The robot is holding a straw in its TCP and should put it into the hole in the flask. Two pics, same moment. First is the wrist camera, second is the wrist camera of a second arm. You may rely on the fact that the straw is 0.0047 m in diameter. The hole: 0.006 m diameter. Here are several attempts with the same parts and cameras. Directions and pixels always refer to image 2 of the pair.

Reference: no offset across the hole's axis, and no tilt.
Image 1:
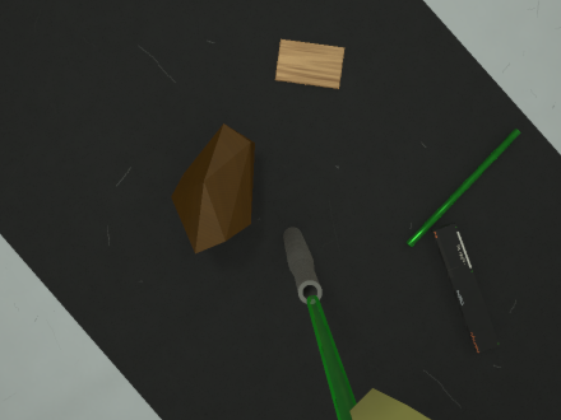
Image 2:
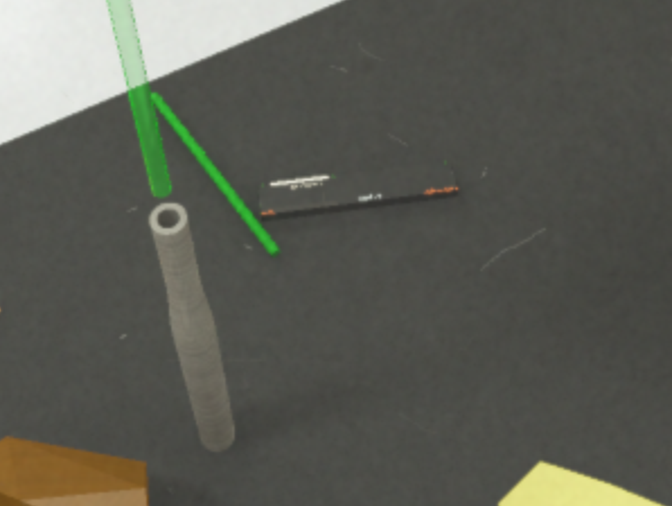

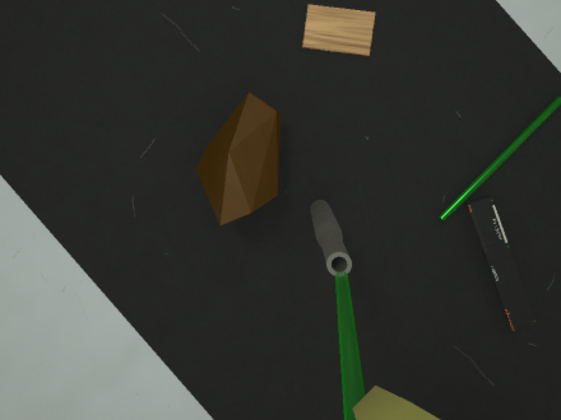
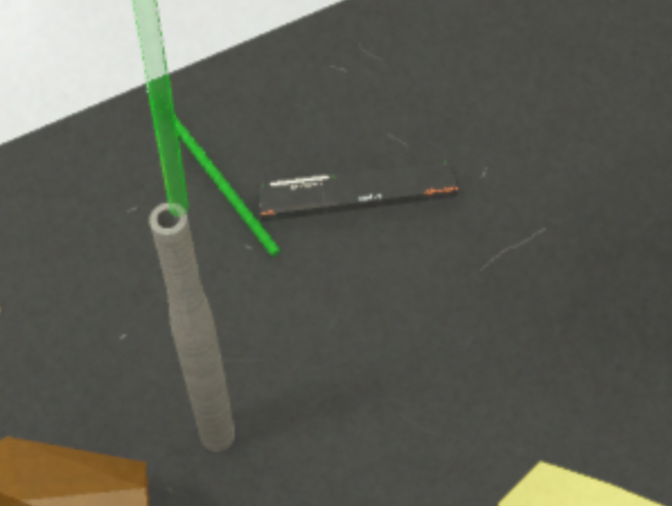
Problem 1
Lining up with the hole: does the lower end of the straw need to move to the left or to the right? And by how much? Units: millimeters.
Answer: left, 3.2 mm
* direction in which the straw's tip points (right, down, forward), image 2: [-0.01, 0.59, 0.81]

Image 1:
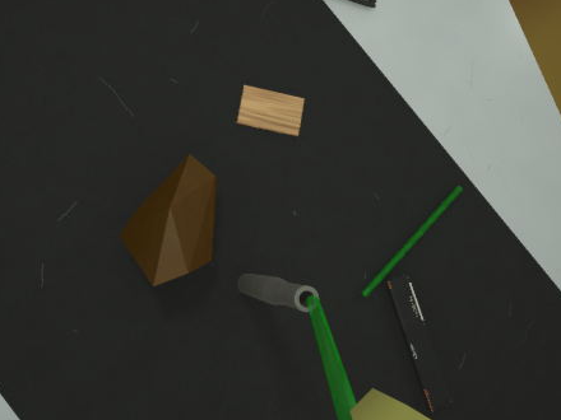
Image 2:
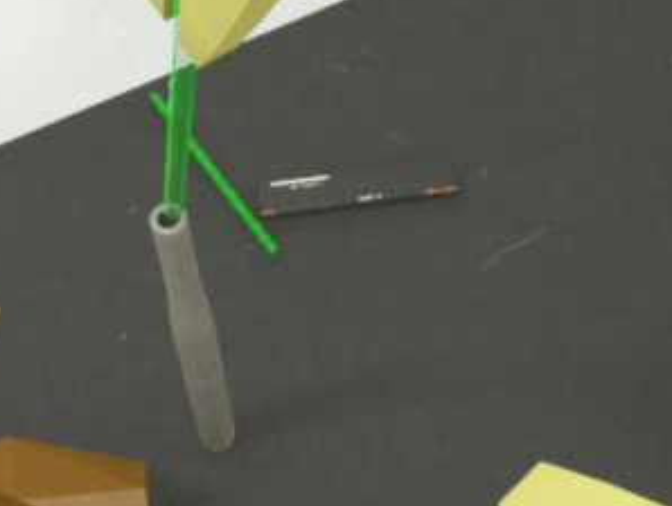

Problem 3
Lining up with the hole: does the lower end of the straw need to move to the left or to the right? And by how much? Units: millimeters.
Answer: left, 1.6 mm
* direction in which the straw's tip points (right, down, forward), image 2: [-0.13, 0.46, 0.88]

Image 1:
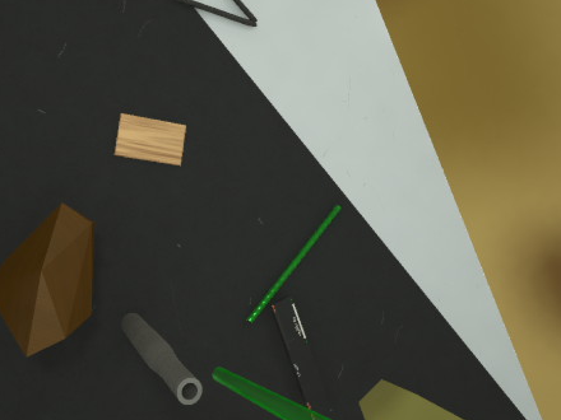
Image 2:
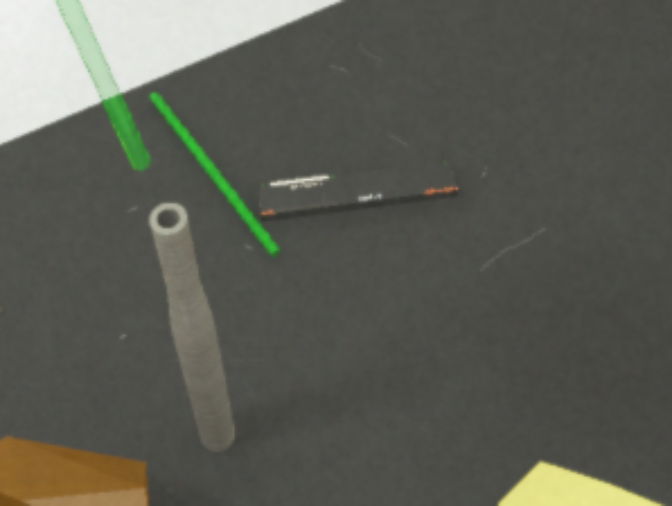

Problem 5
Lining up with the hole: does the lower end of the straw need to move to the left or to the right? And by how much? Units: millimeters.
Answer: right, 3.3 mm
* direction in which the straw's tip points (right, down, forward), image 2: [0.14, 0.63, 0.76]

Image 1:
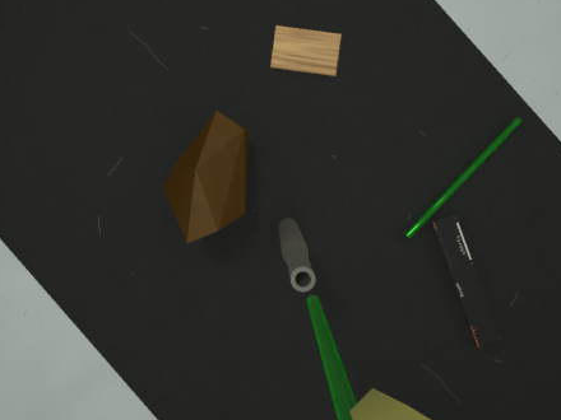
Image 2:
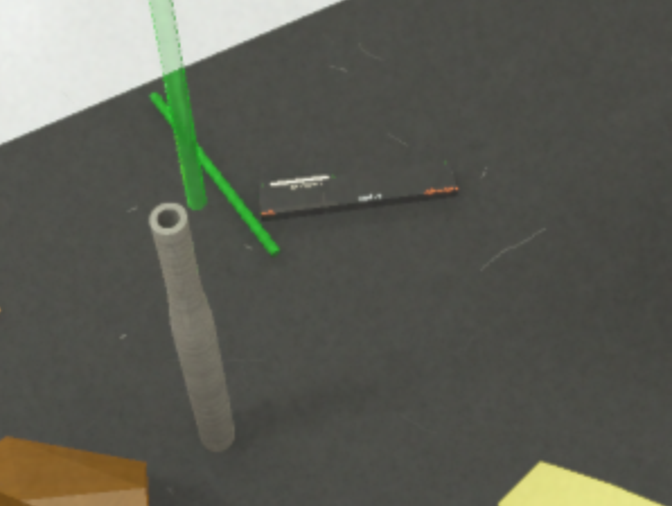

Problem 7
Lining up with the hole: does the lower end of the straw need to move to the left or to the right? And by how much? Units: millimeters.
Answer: left, 7.9 mm
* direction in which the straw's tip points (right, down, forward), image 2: [0.03, 0.64, 0.77]
